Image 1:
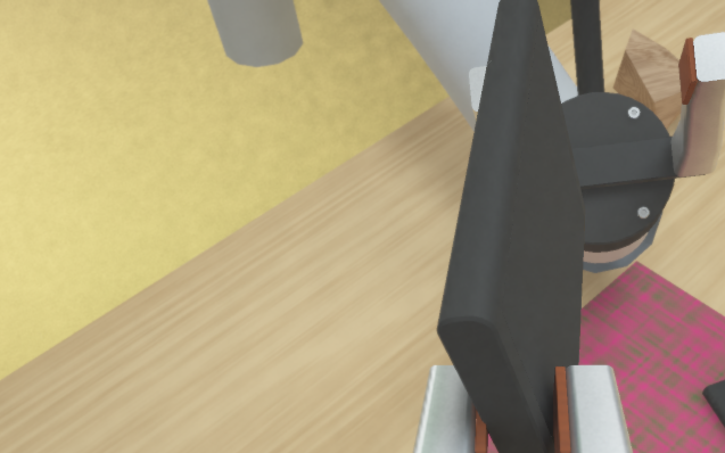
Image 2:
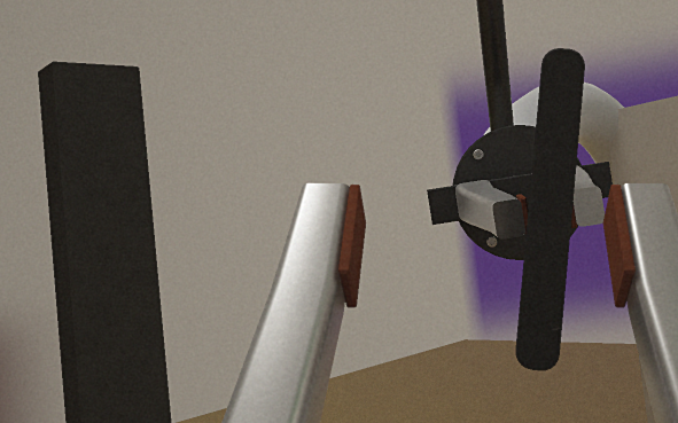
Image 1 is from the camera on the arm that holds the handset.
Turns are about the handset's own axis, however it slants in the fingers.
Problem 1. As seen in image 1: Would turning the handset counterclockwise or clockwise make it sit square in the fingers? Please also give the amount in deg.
14° clockwise
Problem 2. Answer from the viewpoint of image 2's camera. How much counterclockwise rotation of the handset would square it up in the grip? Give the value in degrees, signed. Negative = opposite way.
14
